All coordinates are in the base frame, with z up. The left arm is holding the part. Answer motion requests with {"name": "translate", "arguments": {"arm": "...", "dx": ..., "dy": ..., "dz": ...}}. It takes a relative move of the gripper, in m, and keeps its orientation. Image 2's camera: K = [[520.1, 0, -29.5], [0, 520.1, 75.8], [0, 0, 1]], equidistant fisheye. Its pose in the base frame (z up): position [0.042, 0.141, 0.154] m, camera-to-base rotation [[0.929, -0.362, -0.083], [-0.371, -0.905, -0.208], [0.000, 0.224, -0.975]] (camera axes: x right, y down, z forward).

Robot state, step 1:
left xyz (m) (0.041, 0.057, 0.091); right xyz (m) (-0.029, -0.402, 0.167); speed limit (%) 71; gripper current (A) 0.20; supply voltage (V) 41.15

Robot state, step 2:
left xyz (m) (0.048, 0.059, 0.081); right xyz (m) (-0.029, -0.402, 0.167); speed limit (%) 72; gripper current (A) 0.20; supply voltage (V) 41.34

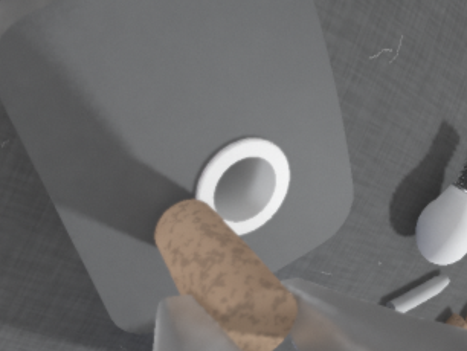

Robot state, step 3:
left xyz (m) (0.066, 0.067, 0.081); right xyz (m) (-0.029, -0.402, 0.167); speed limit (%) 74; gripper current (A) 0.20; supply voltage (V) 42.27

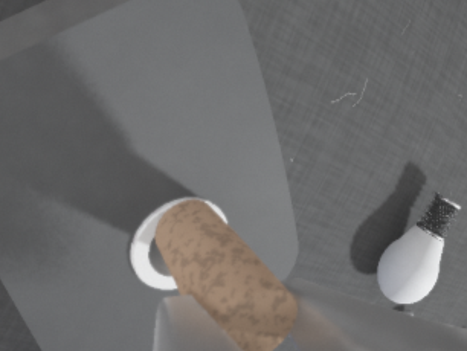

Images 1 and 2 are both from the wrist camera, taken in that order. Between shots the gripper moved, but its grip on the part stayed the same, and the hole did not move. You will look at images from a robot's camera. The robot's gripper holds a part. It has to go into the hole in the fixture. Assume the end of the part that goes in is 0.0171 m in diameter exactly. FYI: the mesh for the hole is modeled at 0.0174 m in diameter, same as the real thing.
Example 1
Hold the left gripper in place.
{"name": "translate", "arguments": {"arm": "left", "dx": 0.000, "dy": 0.000, "dz": 0.000}}
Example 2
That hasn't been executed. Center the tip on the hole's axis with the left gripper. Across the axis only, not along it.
{"name": "translate", "arguments": {"arm": "left", "dx": -0.002, "dy": -0.005, "dz": 0.000}}
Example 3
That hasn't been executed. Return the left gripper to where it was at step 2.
{"name": "translate", "arguments": {"arm": "left", "dx": -0.018, "dy": -0.008, "dz": 0.000}}
